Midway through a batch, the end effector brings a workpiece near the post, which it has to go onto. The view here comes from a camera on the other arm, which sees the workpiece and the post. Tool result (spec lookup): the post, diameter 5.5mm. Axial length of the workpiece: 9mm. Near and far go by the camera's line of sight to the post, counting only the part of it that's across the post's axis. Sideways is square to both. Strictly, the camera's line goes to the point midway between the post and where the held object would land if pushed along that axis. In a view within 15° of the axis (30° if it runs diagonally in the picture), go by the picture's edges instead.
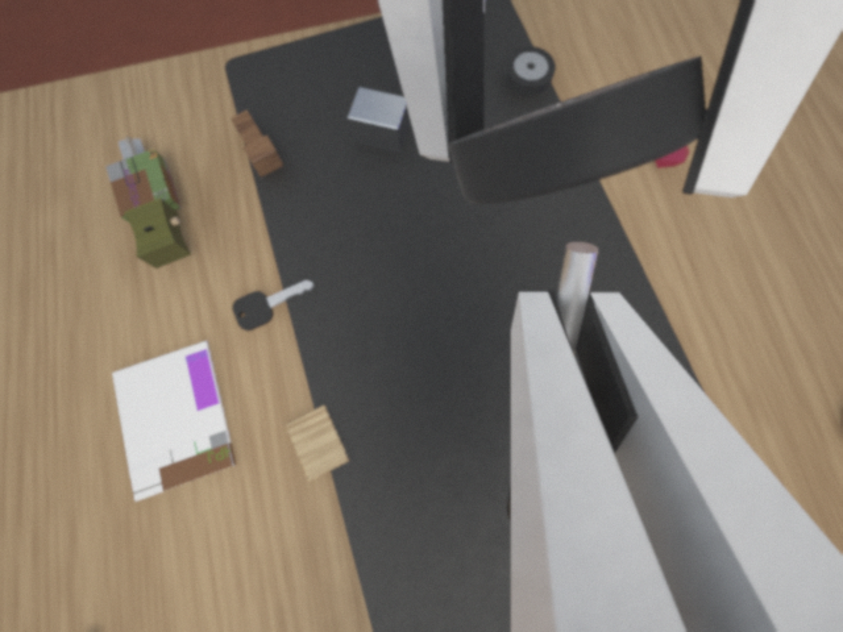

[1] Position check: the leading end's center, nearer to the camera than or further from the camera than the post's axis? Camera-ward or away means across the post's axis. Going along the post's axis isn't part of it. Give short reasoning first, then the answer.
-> Leading end at (573, 166), post at (582, 247)
Gap along the axis ≈ 15.2 mm
Pushed straight on, it lands at (557, 257)
Its miss has a component of 12.6 px nearer to the camera
Scale that way ≈ 2.13 px/mm
Offset = 12.6 / 2.13 = 5.9 mm
Answer: nearer

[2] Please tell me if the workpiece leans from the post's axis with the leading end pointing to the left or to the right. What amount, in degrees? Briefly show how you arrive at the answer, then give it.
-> Leading end at (573, 166)
10 mm back along its center line: (560, 98)
If it were straight, that would be at (586, 94)
The difference has a component of 25.5 px to the left
At about 7.21 px/mm, that's 25.5 / 7.21 = 3.5 mm
Its tail end leans asin(3.5 / 10) = 20° that way, so its leading end points to the right
Answer: right, 20°

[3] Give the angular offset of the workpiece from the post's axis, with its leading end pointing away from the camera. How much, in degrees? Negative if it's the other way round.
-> -2
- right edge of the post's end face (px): (598, 249)
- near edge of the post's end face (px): (581, 253)
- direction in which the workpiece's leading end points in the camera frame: [0.32, 0.88, 0.35]
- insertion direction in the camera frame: [0.00, 0.86, 0.52]
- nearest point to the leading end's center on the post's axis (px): (600, 160)
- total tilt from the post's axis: 21°
